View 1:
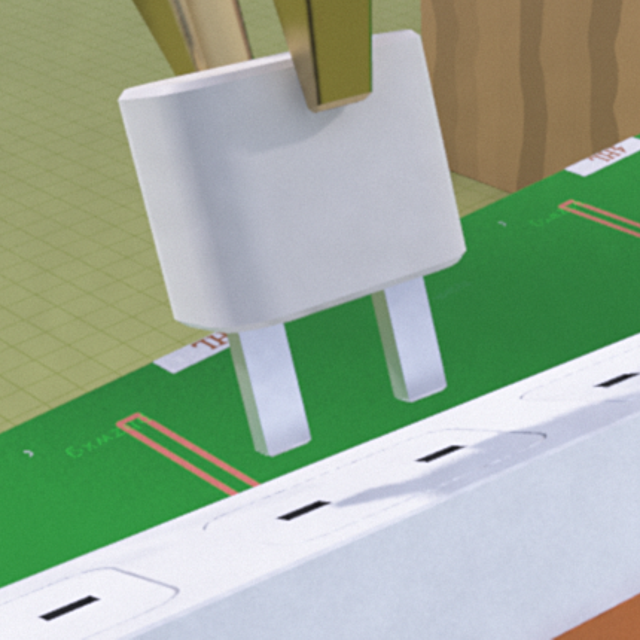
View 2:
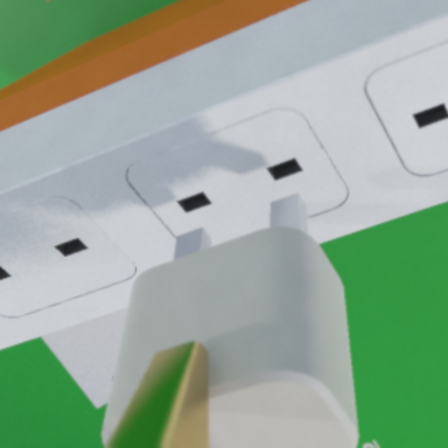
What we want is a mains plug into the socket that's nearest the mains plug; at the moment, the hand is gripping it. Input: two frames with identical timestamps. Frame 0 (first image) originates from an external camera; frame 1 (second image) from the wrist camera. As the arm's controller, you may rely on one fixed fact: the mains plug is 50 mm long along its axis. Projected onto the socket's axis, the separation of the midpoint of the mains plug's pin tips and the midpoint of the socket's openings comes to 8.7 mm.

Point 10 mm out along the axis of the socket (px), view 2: [239, 221]
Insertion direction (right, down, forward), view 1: [0.26, 0.96, 0.11]
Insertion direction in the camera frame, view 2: [-0.02, -0.61, 0.79]
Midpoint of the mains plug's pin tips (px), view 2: [240, 219]
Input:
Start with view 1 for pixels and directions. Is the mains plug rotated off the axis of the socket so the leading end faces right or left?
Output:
Left
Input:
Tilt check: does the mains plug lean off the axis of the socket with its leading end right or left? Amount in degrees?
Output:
3° left
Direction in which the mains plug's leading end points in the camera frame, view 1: [0.20, 0.96, 0.21]
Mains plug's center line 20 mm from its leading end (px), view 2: [236, 294]
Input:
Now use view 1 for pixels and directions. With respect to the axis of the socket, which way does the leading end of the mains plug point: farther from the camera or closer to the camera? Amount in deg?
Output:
6° farther
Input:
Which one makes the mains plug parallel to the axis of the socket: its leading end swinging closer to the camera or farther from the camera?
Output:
Closer
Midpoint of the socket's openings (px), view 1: [374, 481]
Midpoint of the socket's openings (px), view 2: [238, 186]
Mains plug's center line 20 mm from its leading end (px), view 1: [321, 280]
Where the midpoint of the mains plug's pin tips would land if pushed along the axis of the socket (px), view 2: [239, 189]
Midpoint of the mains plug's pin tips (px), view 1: [354, 420]
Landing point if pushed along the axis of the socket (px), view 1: [372, 480]
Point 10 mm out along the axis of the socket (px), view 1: [353, 411]
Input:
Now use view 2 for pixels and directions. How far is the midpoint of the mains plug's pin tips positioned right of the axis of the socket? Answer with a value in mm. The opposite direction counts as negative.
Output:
0.2
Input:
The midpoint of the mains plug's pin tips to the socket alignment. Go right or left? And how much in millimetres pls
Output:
0.2 mm left
